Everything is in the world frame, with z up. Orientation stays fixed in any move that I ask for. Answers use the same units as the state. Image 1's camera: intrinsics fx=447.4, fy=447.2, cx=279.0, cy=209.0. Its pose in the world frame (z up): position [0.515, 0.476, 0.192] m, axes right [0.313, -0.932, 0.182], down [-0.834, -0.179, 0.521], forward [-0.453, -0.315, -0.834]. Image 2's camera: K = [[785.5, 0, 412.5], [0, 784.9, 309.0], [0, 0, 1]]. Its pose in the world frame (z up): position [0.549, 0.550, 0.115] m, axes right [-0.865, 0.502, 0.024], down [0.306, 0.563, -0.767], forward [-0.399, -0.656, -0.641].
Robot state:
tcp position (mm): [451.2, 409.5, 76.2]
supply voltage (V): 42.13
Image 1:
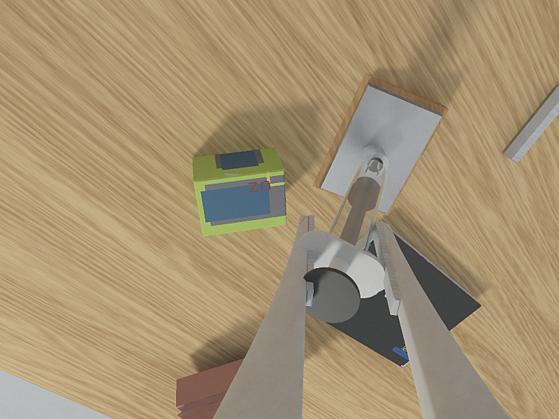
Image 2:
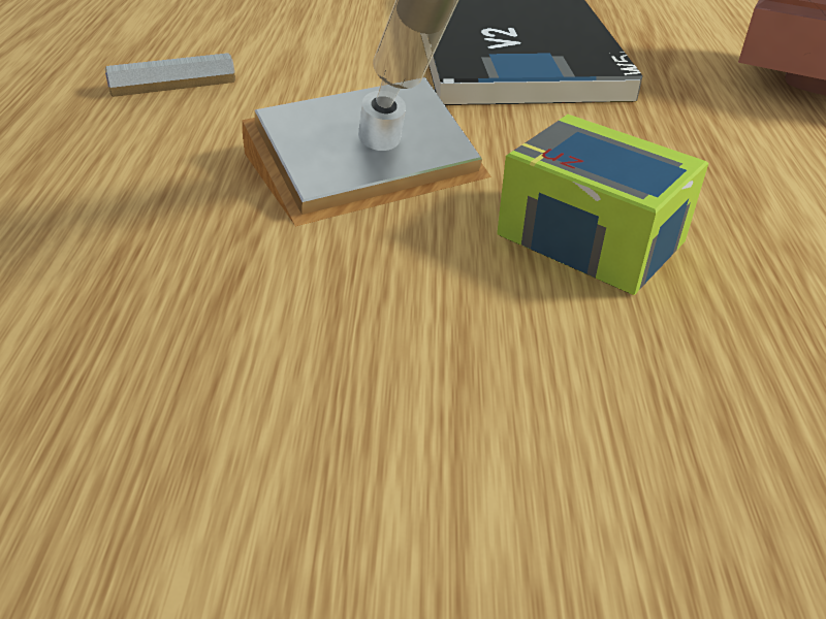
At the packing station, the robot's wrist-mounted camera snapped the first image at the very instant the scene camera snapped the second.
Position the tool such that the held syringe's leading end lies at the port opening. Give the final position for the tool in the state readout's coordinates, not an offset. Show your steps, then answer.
Now at [451.2, 409.5, 76.2]
Move by [-0.8, -1.5, -1.8]
x: 451.2 - 0.8 = 450.4
y: 409.5 - 1.5 = 408.0
z: 76.2 - 1.8 = 74.4
Final answer: [450.4, 408.0, 74.4]
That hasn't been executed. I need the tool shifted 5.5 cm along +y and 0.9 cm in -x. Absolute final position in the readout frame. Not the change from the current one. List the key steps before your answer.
Now at [451.2, 409.5, 76.2]
Move by [-9.0, 55.0, 0.0]
x: 451.2 - 9.0 = 442.2
y: 409.5 + 55.0 = 464.5
z: 76.2 + 0.0 = 76.2
Final answer: [442.2, 464.5, 76.2]
